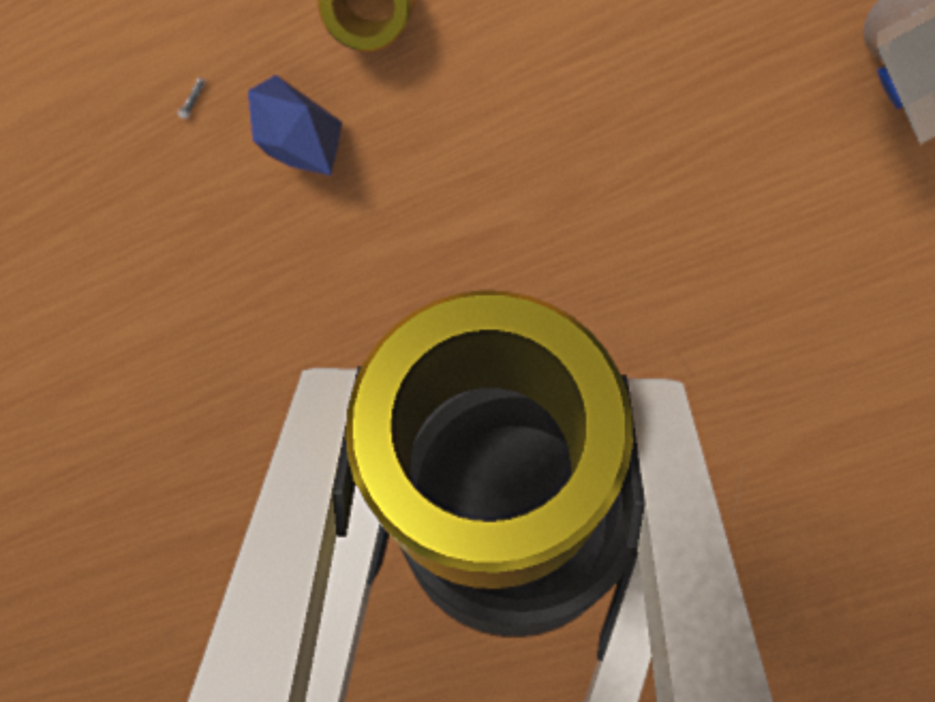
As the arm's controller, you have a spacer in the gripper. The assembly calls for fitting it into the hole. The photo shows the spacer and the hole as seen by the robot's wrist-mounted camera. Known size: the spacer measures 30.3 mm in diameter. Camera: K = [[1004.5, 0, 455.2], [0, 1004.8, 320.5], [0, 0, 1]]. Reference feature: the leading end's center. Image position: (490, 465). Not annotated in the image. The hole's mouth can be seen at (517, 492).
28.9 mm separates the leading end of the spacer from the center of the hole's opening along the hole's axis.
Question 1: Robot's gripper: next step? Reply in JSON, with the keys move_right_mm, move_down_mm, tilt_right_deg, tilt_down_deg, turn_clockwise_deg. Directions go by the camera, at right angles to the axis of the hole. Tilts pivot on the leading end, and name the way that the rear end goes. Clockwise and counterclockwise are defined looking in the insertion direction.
{"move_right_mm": 4.5, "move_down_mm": -2.3, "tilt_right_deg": 1, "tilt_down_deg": -2, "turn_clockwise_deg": 0}
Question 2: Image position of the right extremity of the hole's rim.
(620, 491)
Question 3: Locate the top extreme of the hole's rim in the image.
(515, 393)
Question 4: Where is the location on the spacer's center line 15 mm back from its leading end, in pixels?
(489, 441)
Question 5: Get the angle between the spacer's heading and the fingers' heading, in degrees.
54
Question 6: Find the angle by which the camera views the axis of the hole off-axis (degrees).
11
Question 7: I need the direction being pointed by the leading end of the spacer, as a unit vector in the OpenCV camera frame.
[0.04, 0.32, 0.95]
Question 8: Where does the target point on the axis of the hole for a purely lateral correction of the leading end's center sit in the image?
(525, 447)
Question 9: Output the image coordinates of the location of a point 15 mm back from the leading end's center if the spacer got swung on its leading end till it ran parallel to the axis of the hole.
(491, 436)
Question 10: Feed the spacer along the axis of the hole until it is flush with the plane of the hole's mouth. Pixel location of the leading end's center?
(488, 507)
